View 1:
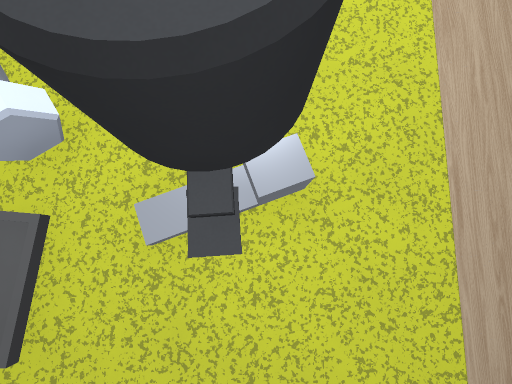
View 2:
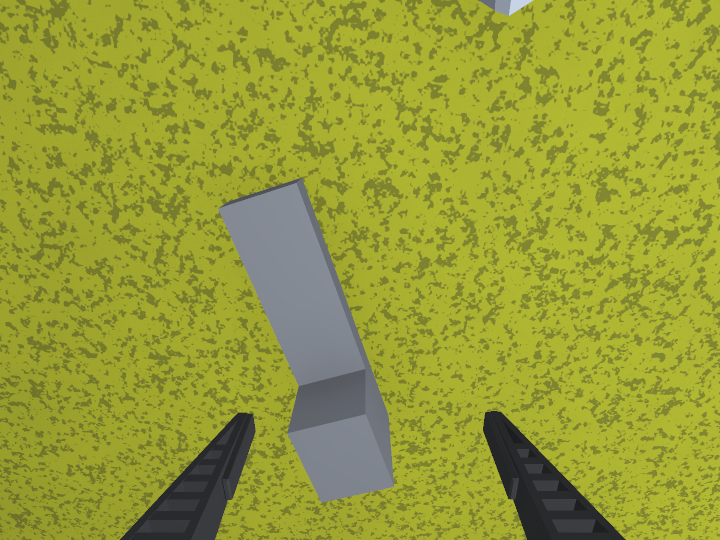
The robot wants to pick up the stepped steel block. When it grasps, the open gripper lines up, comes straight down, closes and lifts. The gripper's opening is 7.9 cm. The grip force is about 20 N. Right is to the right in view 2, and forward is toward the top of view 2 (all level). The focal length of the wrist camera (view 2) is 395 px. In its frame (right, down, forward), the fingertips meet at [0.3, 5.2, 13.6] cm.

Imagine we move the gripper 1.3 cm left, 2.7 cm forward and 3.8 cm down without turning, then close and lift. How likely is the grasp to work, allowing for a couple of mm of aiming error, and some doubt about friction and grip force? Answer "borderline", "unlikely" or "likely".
unlikely

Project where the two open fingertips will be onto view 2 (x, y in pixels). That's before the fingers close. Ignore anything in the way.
[241, 303] and [433, 301]

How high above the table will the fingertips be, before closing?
1.9 cm

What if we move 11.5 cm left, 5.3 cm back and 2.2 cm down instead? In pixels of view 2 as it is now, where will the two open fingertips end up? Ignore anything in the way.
[25, 476] and [198, 475]

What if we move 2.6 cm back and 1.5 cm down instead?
[270, 445] and [465, 444]

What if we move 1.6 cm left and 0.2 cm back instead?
[209, 425] and [435, 424]

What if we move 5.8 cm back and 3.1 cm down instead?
[283, 471] and [450, 470]

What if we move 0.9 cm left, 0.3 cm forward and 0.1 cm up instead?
[225, 417] and [458, 415]
